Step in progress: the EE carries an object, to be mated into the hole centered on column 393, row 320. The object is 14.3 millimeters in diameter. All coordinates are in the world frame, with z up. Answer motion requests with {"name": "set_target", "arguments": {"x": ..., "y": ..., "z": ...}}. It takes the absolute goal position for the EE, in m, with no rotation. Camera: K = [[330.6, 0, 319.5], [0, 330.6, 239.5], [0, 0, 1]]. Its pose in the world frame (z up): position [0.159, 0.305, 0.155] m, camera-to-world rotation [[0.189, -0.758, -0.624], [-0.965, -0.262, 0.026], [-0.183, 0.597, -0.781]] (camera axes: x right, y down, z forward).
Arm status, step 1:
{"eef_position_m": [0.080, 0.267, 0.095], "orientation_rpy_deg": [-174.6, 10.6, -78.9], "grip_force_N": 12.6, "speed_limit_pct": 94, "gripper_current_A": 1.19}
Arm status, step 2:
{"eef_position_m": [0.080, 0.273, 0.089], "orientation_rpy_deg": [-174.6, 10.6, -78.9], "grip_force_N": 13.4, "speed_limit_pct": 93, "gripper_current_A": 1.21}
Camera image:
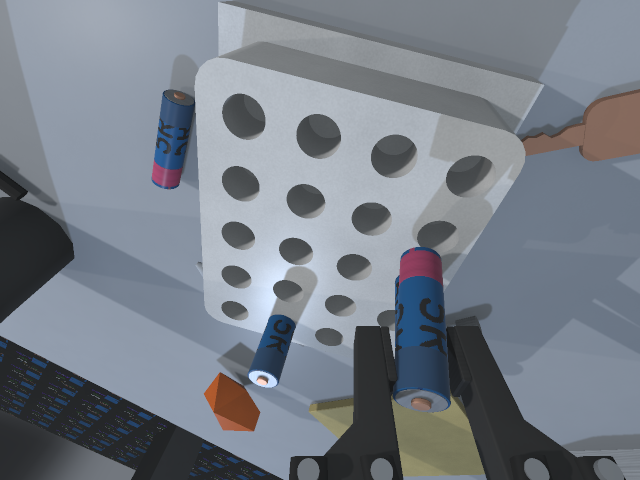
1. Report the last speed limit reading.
93%
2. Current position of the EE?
[0.080, 0.273, 0.089]
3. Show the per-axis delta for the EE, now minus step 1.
[0.000, 0.006, -0.006]
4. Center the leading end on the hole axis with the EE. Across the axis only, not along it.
{"name": "set_target", "arguments": {"x": 0.036, "y": 0.269, "z": 0.089}}
